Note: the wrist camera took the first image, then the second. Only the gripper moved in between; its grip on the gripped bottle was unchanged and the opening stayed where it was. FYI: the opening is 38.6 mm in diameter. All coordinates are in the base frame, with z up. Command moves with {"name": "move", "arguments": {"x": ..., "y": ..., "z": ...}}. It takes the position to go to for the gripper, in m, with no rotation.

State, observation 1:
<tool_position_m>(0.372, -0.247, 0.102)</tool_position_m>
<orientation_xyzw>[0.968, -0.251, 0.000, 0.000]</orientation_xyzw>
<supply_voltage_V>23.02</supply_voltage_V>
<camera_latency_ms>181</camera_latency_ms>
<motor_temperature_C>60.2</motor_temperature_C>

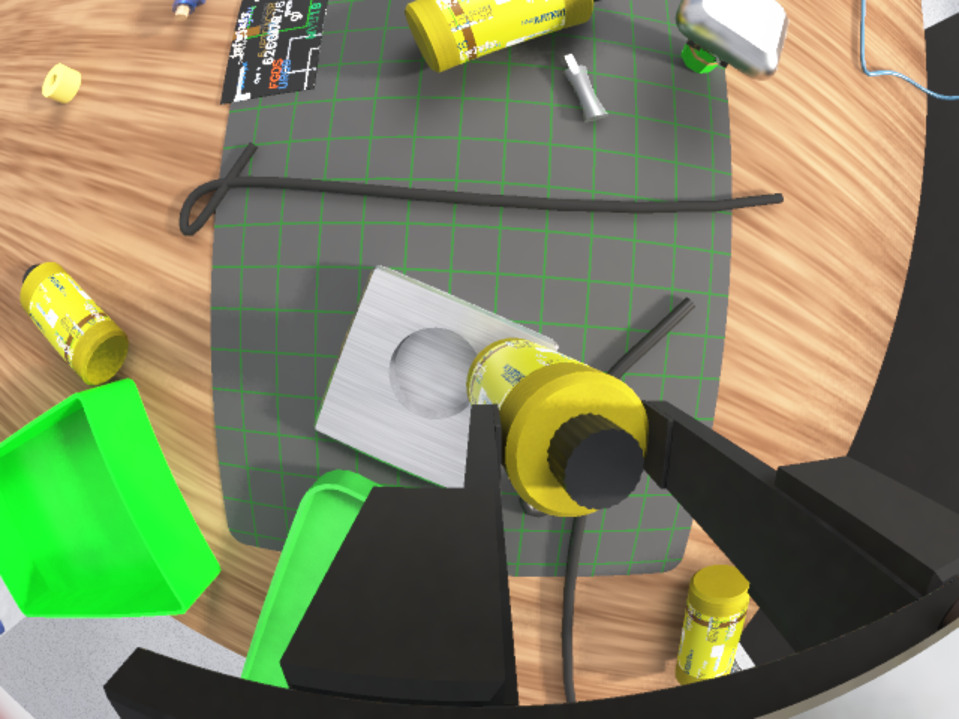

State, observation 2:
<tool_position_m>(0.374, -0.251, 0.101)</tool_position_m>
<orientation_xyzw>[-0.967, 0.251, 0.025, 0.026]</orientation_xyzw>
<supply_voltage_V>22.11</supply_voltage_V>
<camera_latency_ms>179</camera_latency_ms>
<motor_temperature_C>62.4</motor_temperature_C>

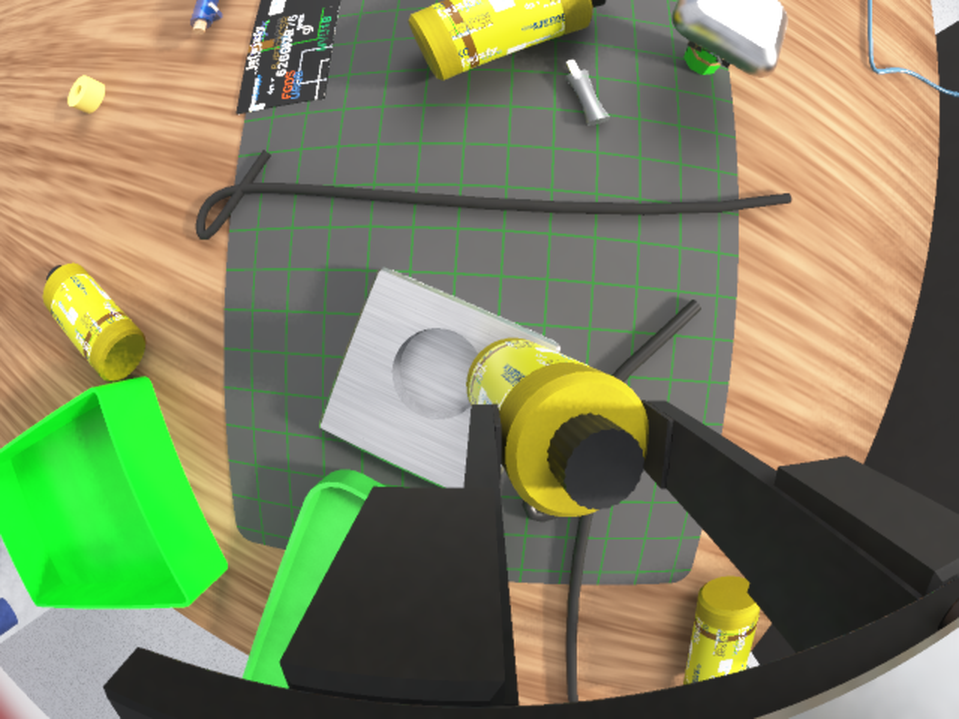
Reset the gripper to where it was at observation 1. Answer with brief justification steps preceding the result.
Now at (0.374, -0.251, 0.101)
Move by (-0.002, 0.004, 0.001)
x: 0.374 - 0.002 = 0.372
y: -0.251 + 0.004 = -0.247
z: 0.101 + 0.001 = 0.102
Final answer: {"name": "move", "arguments": {"x": 0.372, "y": -0.247, "z": 0.102}}
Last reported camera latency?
179 ms
